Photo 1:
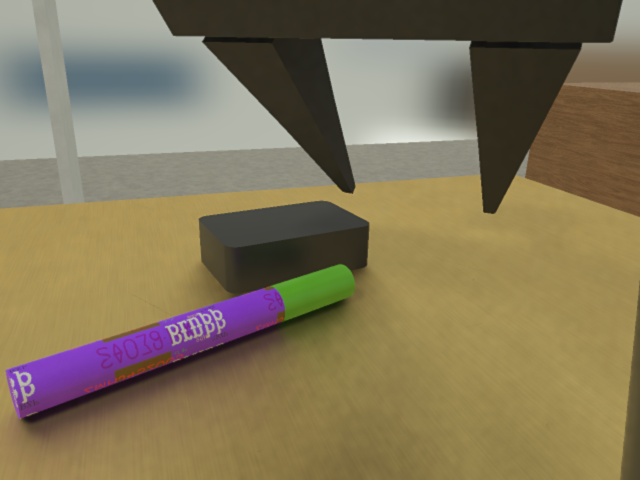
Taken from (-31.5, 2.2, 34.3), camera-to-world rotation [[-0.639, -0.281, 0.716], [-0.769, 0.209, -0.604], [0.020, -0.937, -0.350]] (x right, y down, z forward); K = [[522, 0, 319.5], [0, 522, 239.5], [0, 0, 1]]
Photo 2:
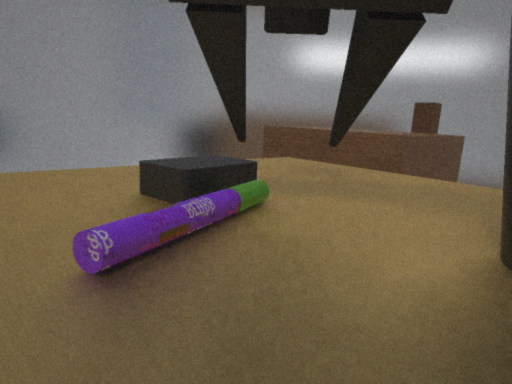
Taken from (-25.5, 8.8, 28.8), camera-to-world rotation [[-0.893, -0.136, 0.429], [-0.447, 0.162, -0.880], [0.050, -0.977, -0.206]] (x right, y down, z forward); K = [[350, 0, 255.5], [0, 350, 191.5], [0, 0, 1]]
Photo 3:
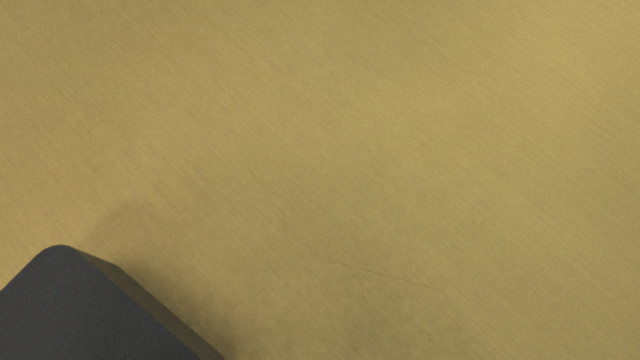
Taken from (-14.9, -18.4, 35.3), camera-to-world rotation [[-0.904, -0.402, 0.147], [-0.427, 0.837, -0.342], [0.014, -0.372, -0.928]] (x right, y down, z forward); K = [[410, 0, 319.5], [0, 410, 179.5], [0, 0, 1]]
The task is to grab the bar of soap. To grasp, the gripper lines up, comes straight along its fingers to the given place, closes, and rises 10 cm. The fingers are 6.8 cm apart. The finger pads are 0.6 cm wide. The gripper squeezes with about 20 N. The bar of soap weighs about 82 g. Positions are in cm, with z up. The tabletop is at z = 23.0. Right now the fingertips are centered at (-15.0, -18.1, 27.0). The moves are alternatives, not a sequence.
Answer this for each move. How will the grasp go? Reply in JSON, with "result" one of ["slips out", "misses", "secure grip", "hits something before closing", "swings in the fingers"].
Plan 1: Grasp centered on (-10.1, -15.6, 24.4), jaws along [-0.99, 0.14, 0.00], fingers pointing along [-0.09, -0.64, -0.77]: {"result": "secure grip"}
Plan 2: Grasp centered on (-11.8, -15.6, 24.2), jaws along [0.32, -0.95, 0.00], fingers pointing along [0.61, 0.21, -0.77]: {"result": "slips out"}
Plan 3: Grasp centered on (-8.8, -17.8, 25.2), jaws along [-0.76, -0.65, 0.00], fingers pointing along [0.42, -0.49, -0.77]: {"result": "slips out"}
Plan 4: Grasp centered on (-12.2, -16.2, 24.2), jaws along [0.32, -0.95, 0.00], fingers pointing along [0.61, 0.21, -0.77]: {"result": "slips out"}
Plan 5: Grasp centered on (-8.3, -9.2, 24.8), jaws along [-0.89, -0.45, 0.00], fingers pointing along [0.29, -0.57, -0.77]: {"result": "hits something before closing"}
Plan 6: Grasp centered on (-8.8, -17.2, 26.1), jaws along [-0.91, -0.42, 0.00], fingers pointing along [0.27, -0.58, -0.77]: {"result": "misses"}
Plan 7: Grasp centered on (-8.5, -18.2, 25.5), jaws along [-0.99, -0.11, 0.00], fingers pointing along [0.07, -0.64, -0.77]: {"result": "misses"}
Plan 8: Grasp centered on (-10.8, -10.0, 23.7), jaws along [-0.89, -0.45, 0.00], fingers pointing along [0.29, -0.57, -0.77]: {"result": "hits something before closing"}
